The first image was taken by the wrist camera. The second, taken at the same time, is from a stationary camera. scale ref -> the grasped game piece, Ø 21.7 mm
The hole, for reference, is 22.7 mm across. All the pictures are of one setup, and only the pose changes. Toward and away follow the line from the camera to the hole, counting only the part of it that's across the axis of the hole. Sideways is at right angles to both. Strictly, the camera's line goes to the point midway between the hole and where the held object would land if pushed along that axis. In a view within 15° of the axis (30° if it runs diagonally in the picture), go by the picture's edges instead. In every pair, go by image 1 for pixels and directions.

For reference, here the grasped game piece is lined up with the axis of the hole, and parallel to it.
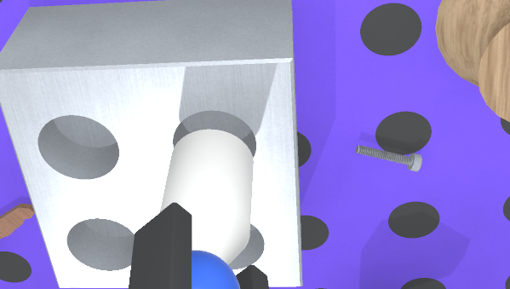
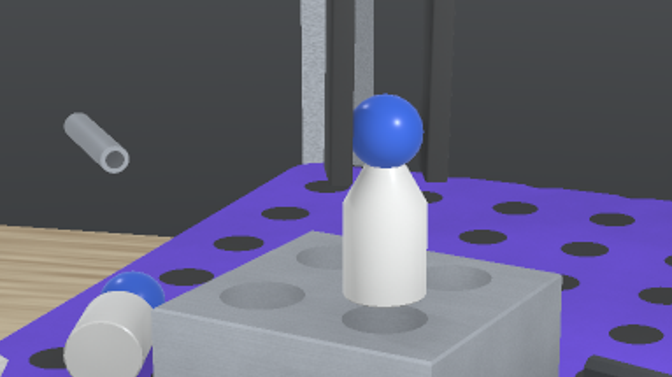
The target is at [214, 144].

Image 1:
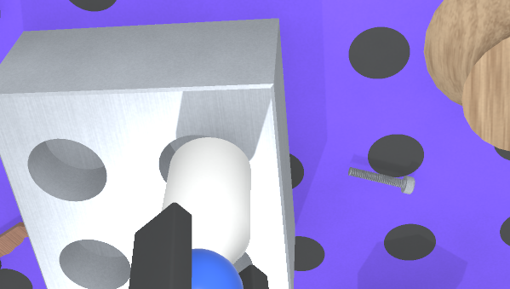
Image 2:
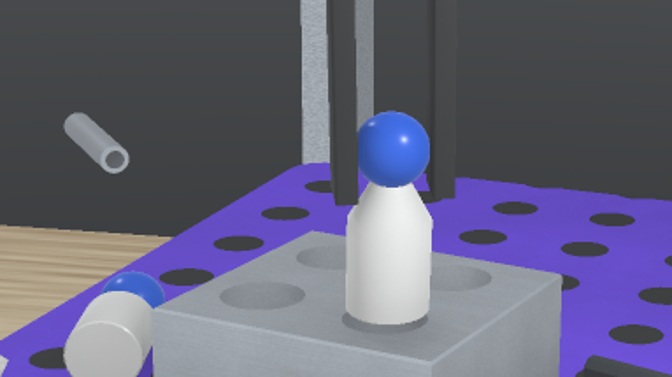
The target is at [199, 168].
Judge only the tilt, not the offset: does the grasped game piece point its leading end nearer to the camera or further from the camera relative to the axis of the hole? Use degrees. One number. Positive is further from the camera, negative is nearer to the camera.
5

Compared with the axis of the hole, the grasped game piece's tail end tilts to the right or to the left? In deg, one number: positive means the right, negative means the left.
3

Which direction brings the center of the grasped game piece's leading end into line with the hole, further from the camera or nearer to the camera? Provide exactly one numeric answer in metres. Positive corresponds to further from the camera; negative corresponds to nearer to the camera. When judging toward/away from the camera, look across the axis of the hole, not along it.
0.004

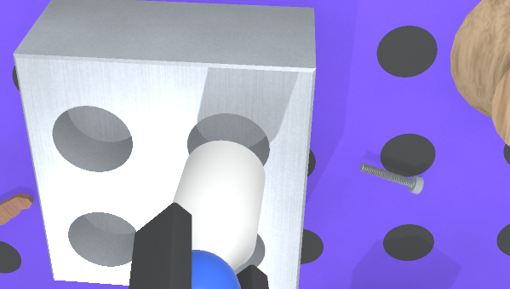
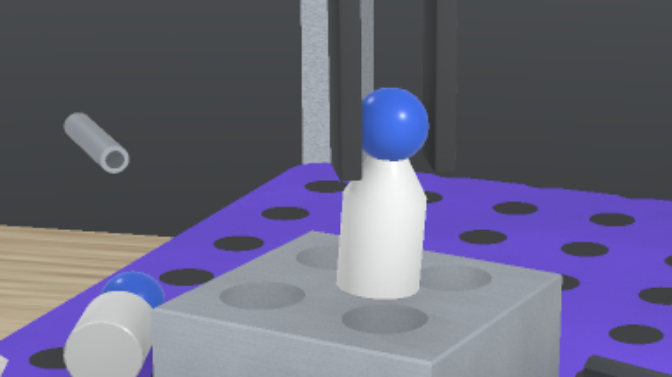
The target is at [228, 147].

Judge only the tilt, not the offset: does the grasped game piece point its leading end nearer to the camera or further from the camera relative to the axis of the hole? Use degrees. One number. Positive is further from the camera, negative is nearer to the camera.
3

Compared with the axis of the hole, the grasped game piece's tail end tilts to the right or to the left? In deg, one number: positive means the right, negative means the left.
-3

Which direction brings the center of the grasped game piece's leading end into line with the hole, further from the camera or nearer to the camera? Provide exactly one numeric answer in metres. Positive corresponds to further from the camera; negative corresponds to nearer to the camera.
-0.002

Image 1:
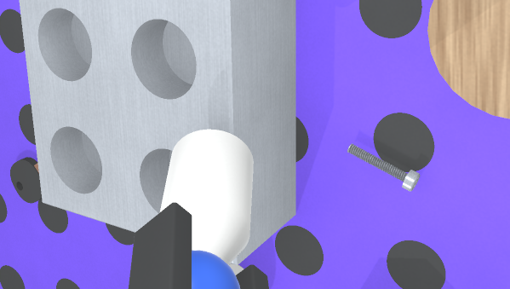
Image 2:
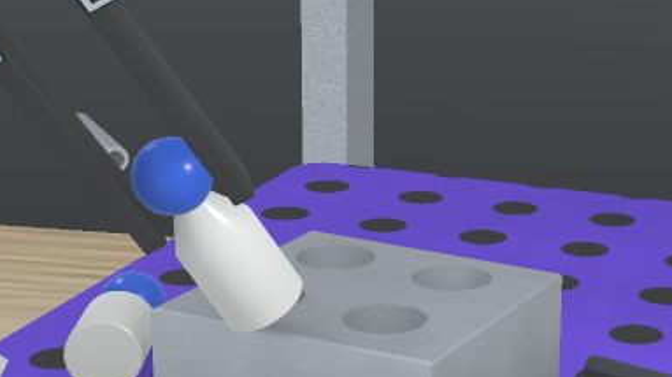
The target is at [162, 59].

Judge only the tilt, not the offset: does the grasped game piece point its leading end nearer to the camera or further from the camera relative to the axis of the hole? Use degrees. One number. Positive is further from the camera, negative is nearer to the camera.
17

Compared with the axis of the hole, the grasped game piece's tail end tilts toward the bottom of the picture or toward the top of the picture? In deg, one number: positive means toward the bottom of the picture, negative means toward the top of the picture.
28

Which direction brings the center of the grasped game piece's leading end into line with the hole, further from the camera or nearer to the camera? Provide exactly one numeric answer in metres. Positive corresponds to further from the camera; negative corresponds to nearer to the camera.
0.006
